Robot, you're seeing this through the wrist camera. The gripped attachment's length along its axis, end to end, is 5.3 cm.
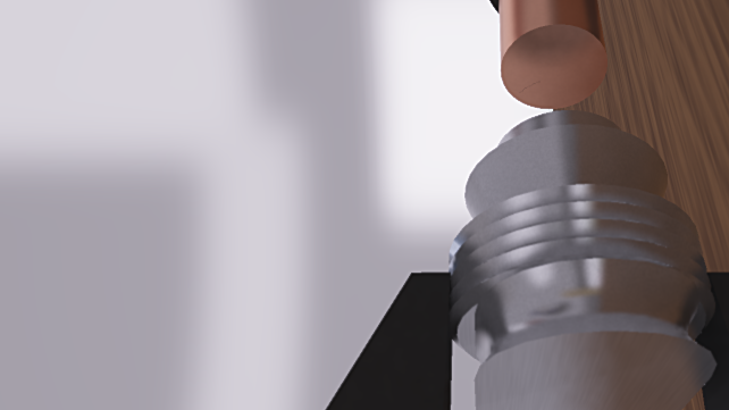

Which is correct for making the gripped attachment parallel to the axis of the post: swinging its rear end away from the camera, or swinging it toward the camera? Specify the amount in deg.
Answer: 0°
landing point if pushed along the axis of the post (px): (553, 81)
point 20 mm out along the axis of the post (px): (559, 132)
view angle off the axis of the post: 41°
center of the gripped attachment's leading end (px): (560, 158)
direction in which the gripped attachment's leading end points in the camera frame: [-0.01, -0.84, 0.55]
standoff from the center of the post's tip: 24.0 mm
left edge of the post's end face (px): (500, 76)
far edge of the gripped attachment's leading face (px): (564, 198)
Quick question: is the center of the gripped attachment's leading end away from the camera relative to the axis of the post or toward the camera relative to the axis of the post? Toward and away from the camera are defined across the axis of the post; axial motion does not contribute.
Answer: away
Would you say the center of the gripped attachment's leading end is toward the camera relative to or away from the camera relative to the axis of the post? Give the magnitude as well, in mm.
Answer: 3.6 mm away
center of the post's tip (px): (553, 69)
